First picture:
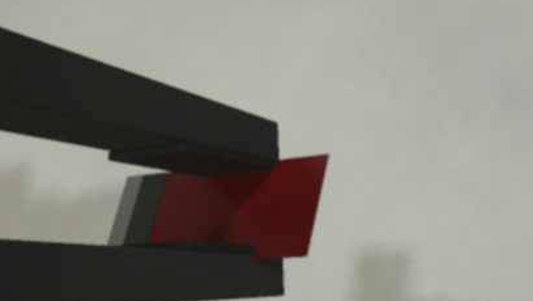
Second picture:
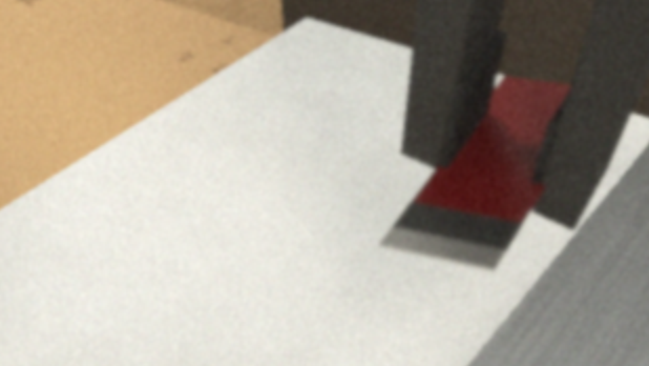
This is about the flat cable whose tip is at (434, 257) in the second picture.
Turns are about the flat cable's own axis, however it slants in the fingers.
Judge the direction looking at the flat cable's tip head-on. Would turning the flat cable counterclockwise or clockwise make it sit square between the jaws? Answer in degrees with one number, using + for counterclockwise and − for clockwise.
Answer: -18
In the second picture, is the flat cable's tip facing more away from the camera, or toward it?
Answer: toward
